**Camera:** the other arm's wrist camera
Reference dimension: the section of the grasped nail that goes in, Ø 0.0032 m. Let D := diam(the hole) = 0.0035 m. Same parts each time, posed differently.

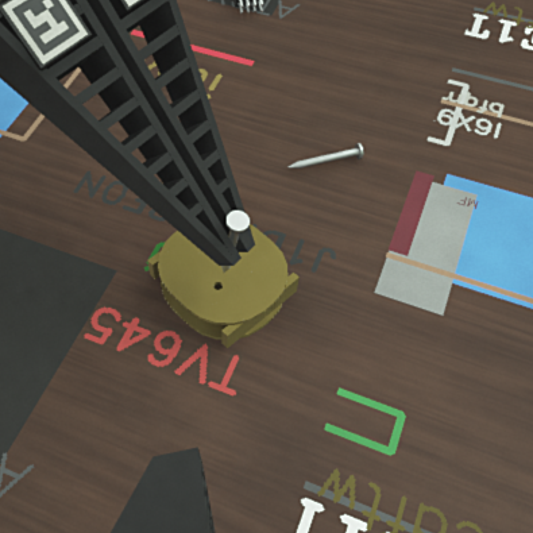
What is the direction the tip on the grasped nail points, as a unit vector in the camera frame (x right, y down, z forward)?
[-0.10, 0.39, 0.92]

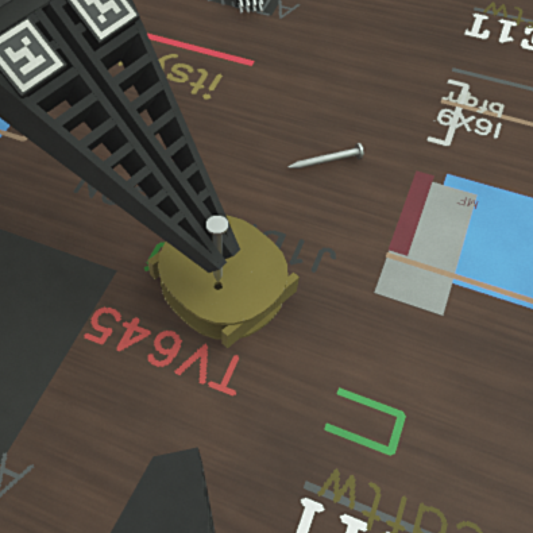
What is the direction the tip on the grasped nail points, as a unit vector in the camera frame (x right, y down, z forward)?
[0.02, 0.49, 0.87]

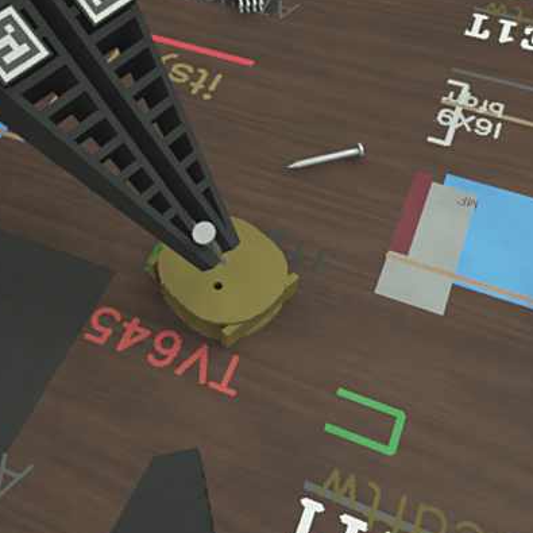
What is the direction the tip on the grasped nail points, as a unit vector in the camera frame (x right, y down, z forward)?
[0.23, 0.19, 0.95]

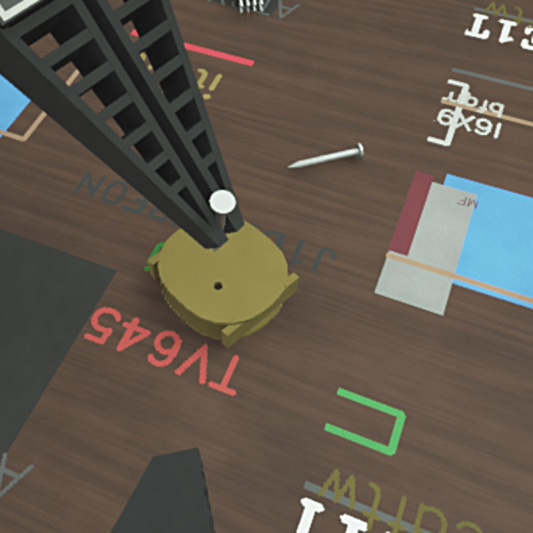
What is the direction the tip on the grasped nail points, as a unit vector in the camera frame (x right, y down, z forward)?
[-0.06, 0.30, 0.95]

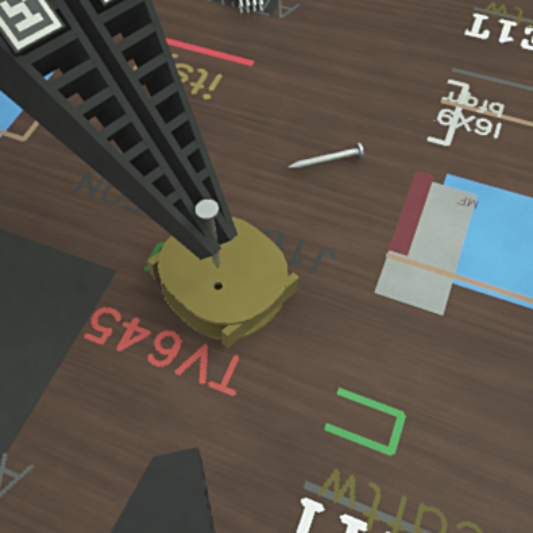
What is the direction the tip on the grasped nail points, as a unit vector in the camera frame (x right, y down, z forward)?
[0.12, 0.45, 0.88]

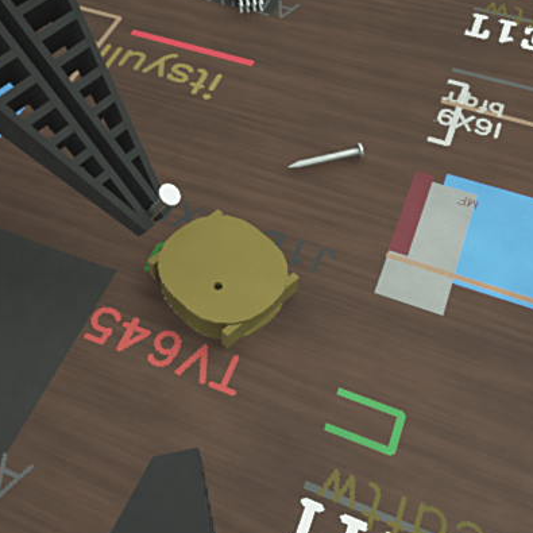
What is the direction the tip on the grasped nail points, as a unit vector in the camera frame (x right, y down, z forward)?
[-0.46, 0.24, 0.86]

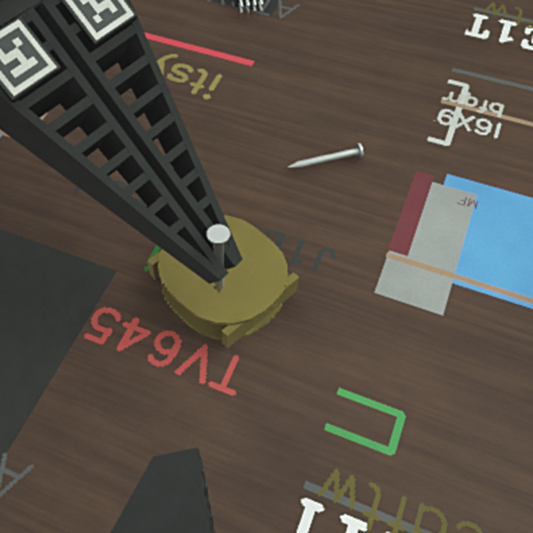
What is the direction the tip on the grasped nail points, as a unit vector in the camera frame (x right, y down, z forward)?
[0.02, 0.49, 0.87]

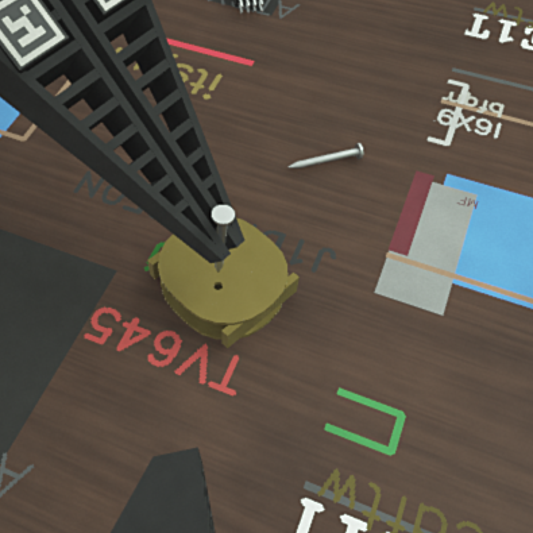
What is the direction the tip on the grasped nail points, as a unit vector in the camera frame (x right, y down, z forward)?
[-0.03, 0.44, 0.90]
